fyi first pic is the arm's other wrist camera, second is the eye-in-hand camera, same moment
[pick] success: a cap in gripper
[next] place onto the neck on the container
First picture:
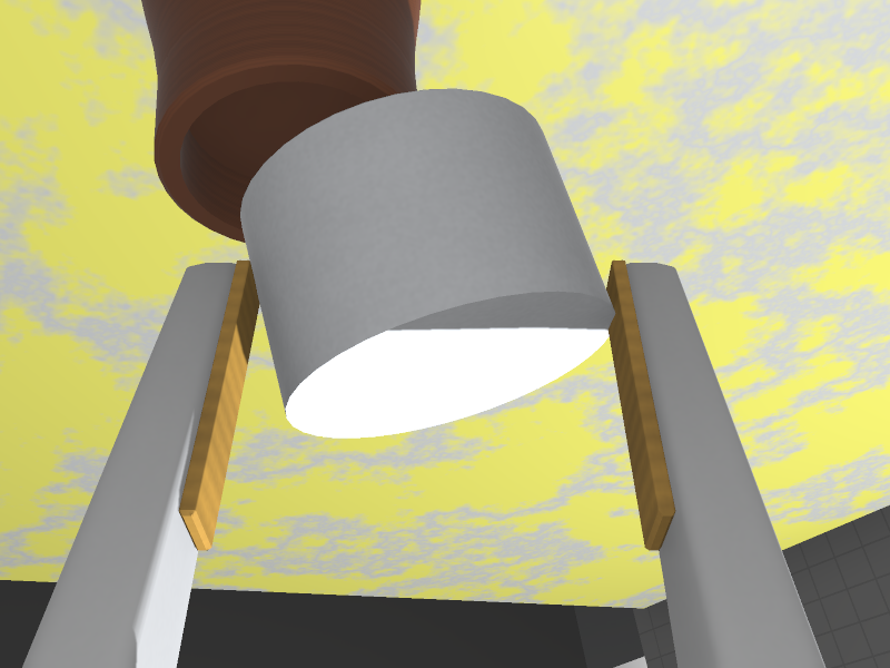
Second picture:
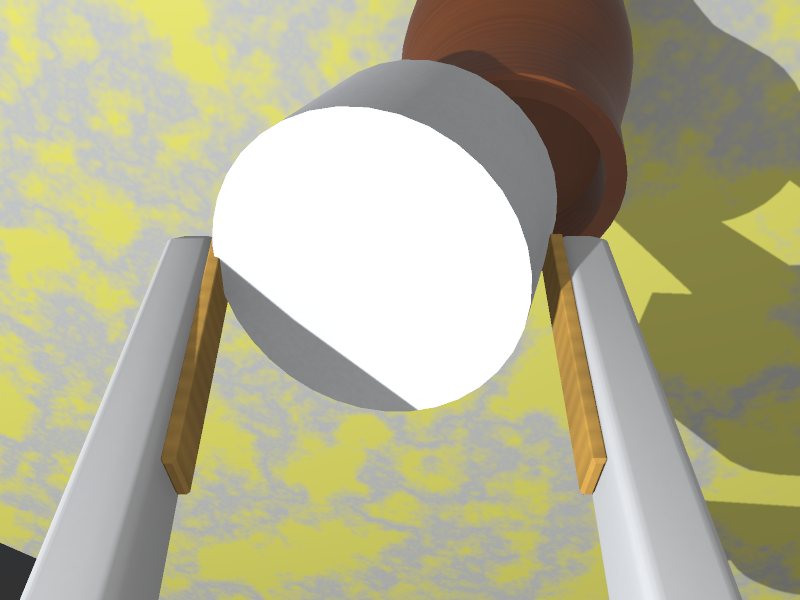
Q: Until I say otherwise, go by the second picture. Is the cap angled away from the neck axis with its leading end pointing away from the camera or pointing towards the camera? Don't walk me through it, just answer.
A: away
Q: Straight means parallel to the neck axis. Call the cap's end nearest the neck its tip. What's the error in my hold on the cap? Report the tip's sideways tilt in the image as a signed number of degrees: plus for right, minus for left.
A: 9°
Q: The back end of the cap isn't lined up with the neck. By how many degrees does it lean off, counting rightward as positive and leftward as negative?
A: -9°
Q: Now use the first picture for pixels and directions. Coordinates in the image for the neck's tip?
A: [294, 168]
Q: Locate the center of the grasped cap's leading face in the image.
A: [396, 192]
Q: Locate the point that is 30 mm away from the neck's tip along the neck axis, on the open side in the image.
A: [306, 355]
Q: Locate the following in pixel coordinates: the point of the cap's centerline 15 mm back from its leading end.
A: [427, 290]
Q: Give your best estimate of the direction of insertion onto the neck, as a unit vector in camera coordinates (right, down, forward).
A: [-0.14, -0.84, 0.53]
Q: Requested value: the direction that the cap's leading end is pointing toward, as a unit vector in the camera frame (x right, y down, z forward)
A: [-0.28, -0.89, 0.36]
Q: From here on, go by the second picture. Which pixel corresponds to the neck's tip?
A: [507, 185]
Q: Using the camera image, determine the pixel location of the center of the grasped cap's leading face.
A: [420, 198]
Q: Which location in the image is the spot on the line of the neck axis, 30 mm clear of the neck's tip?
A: [501, 306]
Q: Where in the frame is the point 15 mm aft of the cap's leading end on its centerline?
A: [391, 236]
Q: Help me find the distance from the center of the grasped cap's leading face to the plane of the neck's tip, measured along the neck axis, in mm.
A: 6
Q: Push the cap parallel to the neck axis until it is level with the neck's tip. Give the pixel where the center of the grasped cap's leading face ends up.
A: [424, 178]
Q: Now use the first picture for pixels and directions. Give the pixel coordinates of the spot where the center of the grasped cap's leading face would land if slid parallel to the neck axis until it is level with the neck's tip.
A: [391, 159]
